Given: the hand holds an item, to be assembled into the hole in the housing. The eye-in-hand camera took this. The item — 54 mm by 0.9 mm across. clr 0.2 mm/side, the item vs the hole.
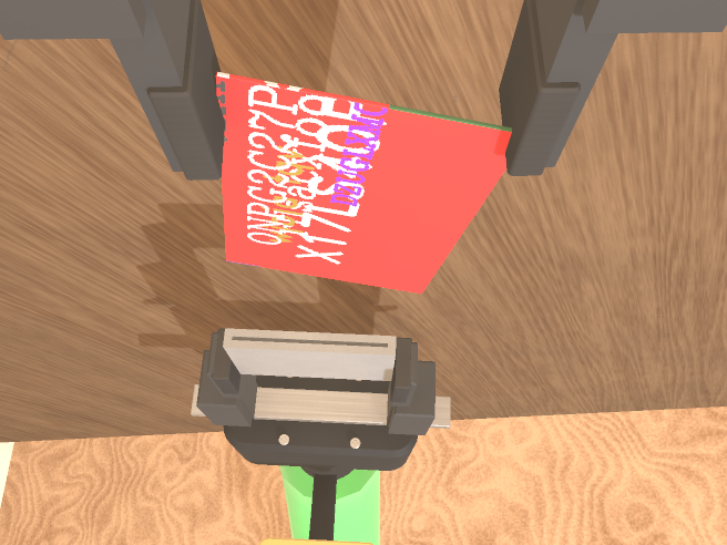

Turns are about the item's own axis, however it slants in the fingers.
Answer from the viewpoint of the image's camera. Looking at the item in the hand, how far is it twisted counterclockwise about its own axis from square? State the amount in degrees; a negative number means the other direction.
-8
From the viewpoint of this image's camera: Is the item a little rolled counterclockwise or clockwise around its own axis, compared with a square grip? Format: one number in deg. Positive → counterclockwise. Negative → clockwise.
-8
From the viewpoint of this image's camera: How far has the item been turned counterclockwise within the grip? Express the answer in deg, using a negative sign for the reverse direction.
-8
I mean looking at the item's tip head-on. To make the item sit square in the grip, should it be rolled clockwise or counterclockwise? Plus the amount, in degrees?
clockwise, 8°
